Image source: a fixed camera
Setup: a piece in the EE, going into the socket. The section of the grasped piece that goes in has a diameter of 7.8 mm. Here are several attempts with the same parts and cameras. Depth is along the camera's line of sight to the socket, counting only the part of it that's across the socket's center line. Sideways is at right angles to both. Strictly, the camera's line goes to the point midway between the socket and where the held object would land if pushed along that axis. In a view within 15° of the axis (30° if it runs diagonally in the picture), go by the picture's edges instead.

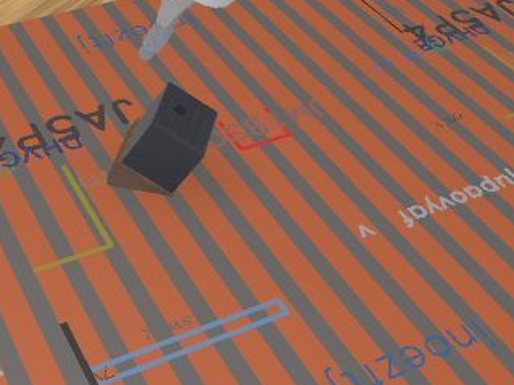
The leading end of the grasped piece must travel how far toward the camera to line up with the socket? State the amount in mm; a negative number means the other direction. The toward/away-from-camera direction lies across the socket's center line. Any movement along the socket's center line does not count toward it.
+4.5

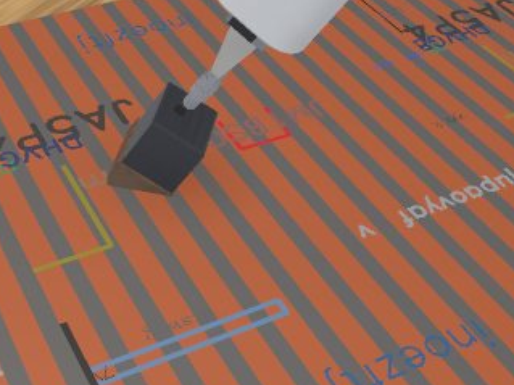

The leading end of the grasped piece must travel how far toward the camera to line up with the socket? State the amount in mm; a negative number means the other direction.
-0.2

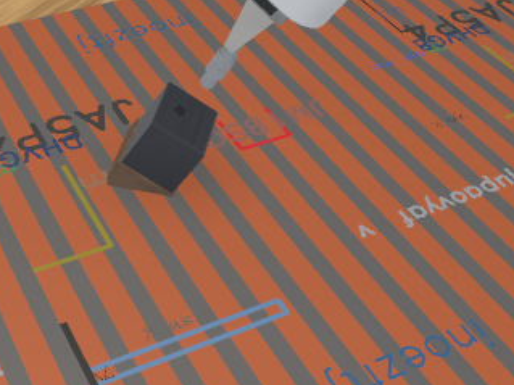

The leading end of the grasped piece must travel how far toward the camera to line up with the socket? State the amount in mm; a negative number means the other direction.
-0.1

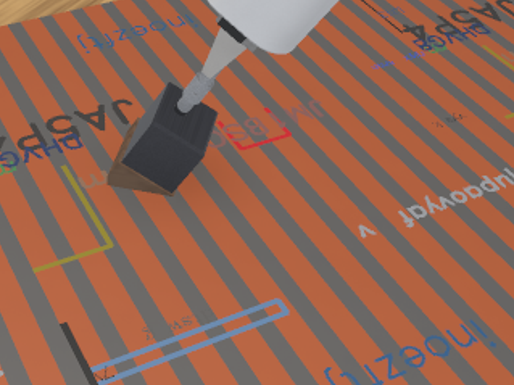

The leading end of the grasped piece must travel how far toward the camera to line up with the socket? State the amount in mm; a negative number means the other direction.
0.0
